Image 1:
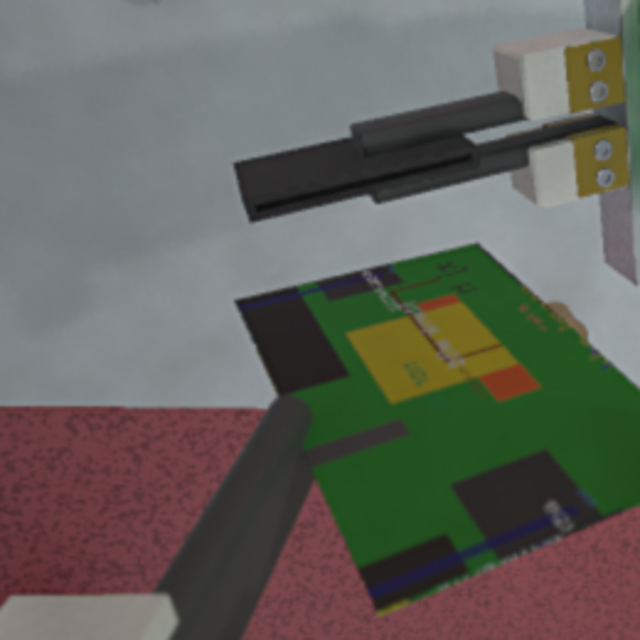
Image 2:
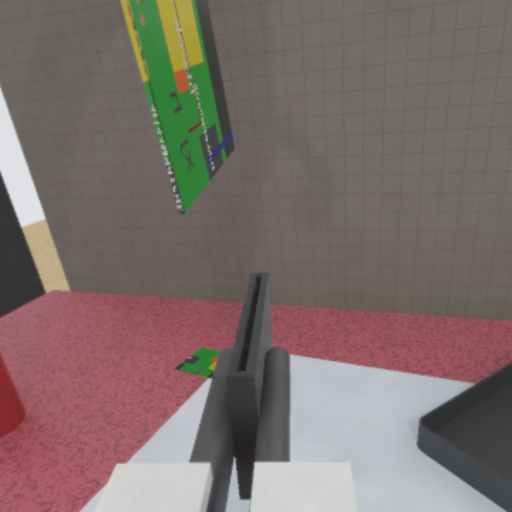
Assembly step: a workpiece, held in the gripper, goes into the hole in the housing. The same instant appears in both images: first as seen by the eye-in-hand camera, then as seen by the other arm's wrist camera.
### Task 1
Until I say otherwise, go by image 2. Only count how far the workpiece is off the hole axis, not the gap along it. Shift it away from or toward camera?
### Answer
Toward

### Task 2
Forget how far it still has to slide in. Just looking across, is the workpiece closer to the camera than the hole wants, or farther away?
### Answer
farther away

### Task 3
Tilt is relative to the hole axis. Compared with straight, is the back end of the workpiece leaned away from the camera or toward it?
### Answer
Toward the camera

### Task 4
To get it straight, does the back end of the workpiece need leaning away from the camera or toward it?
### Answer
Away from the camera

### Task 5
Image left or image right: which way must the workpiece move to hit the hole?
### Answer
Image right

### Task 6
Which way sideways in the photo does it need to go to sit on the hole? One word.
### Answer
right

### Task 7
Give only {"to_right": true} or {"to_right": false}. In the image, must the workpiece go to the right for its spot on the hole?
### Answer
{"to_right": true}

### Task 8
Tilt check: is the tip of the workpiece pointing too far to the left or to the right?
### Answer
right

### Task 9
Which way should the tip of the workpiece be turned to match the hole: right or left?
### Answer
Left

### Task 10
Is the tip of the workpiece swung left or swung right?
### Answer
It's swung right.
